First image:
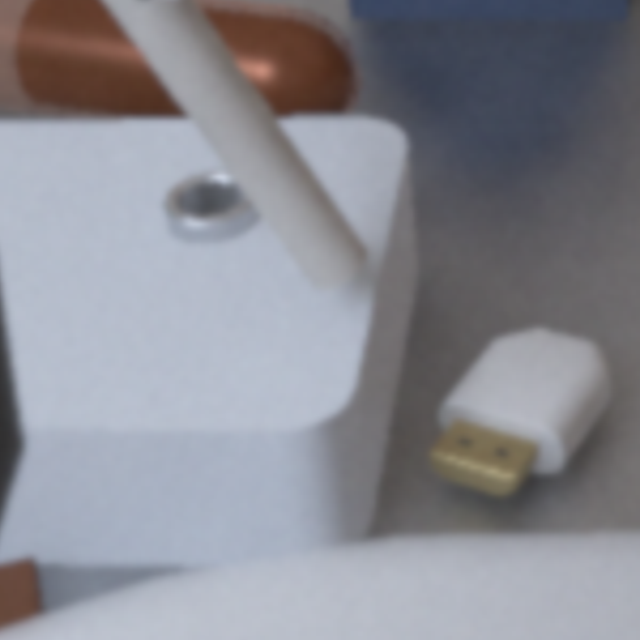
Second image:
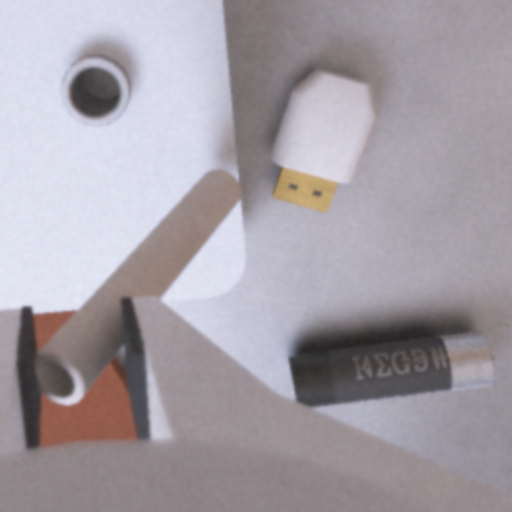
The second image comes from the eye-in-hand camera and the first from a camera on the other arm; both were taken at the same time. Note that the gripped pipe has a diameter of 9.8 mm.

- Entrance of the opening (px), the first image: (210, 195)
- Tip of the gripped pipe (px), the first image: (338, 265)
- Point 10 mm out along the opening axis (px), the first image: (202, 142)
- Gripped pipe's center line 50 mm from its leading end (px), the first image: (157, 12)
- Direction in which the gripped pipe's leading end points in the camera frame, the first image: [0.47, 0.73, 0.50]
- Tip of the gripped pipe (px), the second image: (220, 189)
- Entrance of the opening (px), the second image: (94, 92)
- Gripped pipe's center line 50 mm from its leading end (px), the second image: (118, 307)
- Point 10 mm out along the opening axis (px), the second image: (89, 101)
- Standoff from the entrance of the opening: 3 mm
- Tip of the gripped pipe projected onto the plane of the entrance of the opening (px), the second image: (219, 185)
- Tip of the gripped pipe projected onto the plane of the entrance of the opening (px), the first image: (340, 283)

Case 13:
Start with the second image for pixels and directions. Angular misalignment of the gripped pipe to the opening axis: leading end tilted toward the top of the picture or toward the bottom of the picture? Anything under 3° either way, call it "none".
Up

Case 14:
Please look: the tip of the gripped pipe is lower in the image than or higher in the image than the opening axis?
Lower

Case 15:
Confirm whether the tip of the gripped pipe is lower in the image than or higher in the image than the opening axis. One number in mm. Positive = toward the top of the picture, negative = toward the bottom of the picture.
-20

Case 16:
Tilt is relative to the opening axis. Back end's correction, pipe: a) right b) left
a

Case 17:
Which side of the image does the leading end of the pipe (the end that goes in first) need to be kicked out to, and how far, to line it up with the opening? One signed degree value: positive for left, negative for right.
22°
